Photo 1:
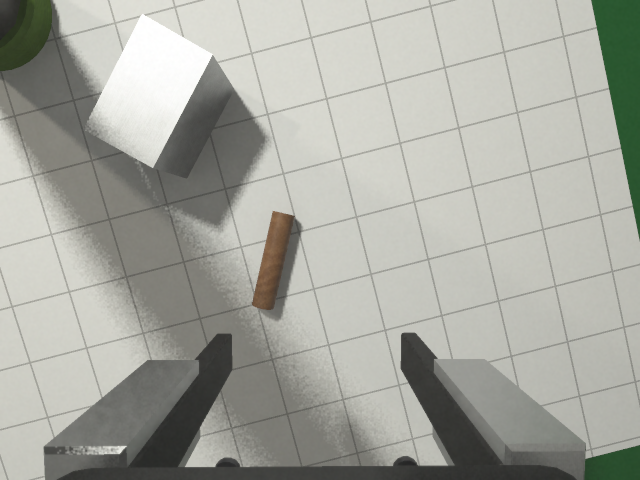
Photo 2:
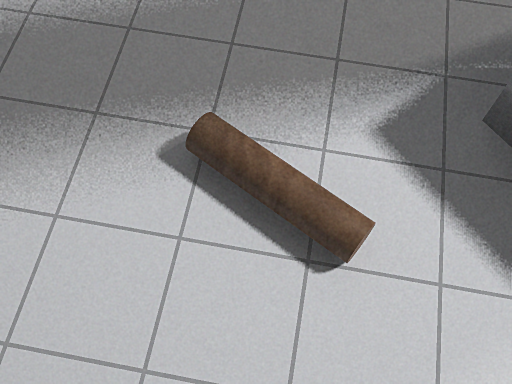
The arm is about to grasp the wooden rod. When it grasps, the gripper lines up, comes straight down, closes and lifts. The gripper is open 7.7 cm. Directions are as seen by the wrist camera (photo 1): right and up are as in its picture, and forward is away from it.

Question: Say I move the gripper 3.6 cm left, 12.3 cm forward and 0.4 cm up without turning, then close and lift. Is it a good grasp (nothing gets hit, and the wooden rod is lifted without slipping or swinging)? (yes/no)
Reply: yes

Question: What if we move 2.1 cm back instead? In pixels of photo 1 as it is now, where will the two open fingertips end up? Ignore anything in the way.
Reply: (219, 368) and (412, 367)

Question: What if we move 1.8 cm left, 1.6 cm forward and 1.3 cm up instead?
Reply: (205, 314) and (357, 314)

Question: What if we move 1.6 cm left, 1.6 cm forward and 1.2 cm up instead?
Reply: (209, 316) and (361, 315)
